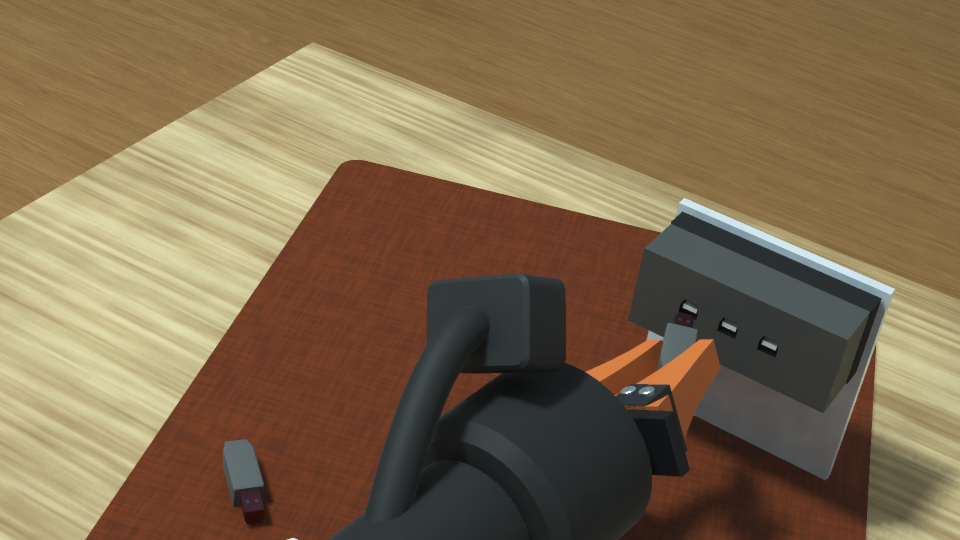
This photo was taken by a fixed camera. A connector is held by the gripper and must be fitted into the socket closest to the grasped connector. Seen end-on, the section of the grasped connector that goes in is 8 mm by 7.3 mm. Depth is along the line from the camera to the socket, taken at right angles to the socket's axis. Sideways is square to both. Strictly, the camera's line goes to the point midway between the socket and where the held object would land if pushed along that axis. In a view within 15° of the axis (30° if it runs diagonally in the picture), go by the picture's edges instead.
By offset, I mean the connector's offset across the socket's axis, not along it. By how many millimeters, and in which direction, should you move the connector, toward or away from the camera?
2 mm away from the camera
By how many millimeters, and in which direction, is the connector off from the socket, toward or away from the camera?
2 mm toward the camera
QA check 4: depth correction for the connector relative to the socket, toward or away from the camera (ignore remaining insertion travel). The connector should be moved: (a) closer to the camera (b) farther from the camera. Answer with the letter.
b
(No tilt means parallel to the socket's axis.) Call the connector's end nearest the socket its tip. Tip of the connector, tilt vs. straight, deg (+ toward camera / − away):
-11.7°
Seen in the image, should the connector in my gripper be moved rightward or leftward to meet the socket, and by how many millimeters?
Leftward, 2 mm
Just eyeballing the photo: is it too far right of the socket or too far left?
It's too far right.
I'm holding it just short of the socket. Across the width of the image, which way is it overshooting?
To the right.
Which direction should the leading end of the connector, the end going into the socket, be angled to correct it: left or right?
right
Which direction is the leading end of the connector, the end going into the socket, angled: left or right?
left
